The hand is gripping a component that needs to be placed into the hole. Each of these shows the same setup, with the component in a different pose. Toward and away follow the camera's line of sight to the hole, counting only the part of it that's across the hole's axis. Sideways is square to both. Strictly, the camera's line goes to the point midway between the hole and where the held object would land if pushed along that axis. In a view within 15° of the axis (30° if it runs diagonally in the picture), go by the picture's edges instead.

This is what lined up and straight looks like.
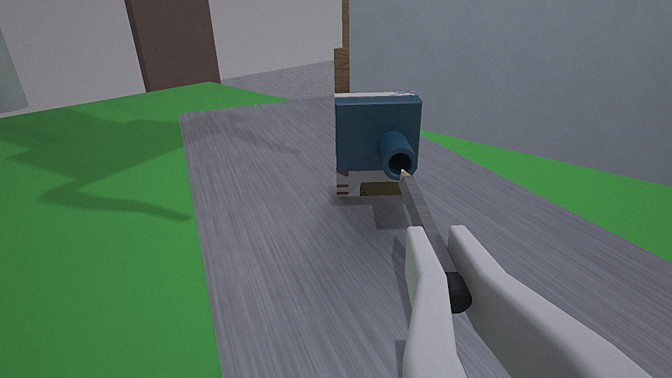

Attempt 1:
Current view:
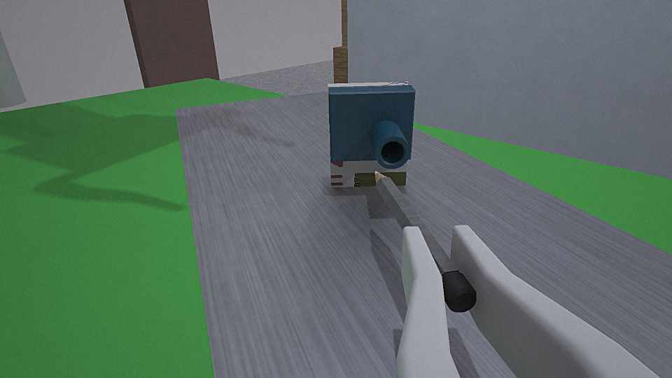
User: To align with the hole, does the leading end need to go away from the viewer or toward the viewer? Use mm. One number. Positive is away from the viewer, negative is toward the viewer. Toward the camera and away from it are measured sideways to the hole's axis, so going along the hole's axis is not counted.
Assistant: -2.3

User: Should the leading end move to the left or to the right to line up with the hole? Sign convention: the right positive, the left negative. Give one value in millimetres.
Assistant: 10.9

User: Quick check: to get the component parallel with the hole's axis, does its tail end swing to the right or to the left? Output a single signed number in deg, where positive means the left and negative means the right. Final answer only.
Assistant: 9
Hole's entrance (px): (392, 153)

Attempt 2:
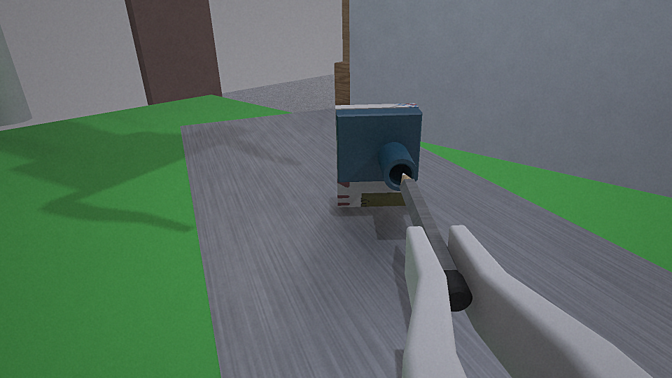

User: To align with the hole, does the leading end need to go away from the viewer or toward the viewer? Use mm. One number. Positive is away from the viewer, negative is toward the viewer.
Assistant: 2.7

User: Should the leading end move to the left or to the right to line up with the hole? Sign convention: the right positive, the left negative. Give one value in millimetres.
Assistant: -1.4

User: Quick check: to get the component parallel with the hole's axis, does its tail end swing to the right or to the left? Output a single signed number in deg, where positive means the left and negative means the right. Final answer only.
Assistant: 0
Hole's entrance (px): (400, 175)

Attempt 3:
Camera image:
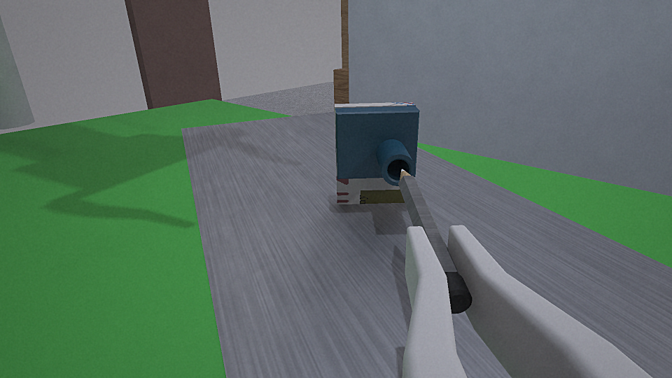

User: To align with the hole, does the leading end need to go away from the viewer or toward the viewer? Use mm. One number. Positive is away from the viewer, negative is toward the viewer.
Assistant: 4.2

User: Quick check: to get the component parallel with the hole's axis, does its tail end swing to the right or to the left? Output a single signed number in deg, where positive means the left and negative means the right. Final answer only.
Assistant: -1
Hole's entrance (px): (398, 170)

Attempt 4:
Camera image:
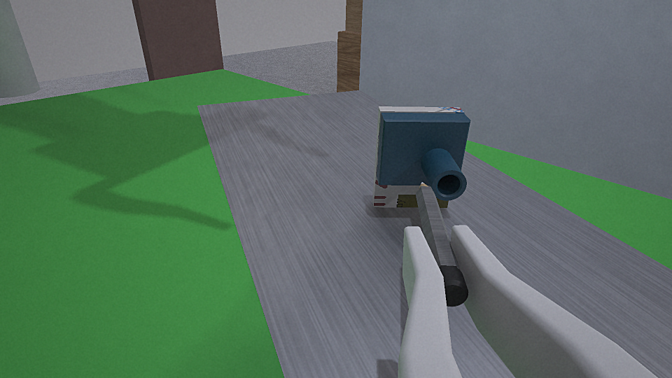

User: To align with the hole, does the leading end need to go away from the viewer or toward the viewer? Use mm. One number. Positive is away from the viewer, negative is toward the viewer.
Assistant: 10.4

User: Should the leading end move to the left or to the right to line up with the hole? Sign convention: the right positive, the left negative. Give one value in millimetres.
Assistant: 11.4

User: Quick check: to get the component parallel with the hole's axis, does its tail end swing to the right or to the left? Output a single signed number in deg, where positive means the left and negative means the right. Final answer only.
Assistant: -2
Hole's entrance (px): (449, 185)

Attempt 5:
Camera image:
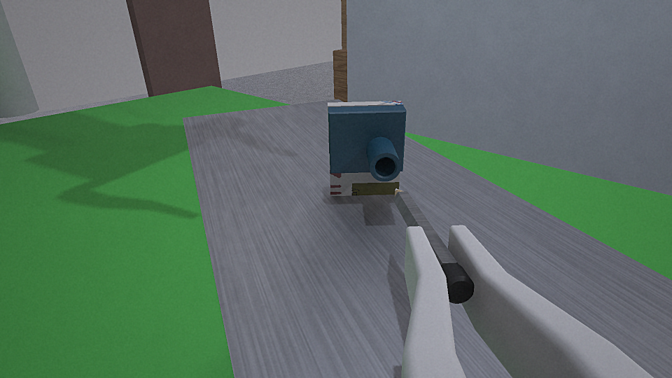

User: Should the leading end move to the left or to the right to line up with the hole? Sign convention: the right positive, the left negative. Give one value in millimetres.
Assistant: -1.8

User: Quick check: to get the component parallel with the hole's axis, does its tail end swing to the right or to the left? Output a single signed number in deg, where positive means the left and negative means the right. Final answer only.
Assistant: 5
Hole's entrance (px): (385, 167)

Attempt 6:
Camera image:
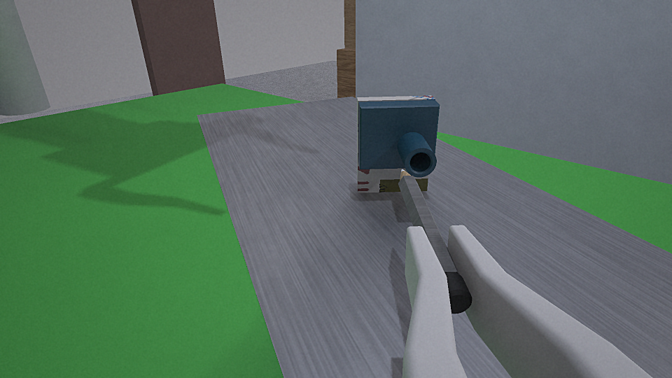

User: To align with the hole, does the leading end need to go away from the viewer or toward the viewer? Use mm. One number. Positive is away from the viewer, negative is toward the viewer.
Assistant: 12.8

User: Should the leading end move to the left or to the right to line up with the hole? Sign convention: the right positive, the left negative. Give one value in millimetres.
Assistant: 10.1

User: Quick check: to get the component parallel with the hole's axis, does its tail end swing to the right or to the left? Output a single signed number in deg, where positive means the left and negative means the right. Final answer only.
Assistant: 0
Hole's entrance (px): (420, 163)
